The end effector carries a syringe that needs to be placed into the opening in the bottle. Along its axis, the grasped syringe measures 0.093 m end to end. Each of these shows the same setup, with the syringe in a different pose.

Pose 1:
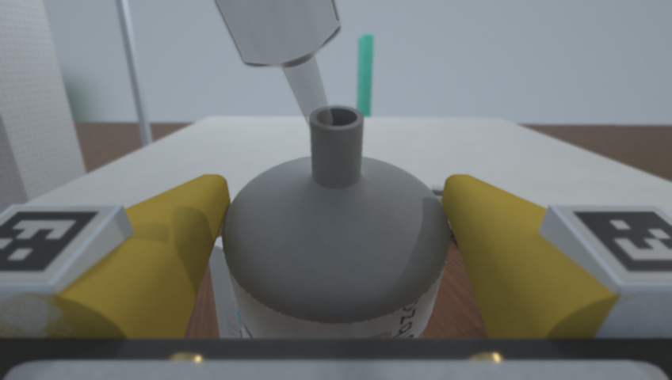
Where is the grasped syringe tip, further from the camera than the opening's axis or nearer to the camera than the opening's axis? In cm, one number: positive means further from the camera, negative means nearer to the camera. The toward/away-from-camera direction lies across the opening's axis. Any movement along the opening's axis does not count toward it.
-0.48

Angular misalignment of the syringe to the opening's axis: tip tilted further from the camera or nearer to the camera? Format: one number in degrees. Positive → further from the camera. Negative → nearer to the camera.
5

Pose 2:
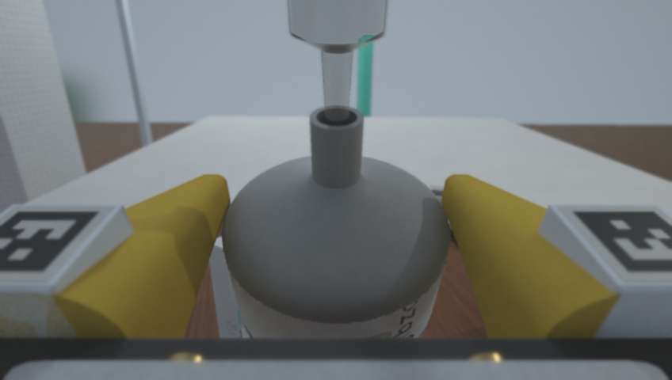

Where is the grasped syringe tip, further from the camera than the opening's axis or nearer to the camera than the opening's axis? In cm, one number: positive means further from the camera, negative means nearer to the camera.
0.00

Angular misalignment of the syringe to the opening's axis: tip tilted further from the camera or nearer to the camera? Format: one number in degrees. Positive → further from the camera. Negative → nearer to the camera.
0

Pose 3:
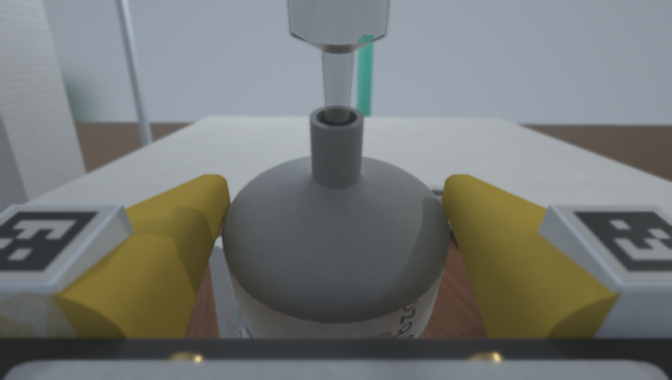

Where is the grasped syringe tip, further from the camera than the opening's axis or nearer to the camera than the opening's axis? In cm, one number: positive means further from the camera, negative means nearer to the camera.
-0.11

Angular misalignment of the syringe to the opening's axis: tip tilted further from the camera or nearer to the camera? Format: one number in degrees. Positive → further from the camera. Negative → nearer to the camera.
0
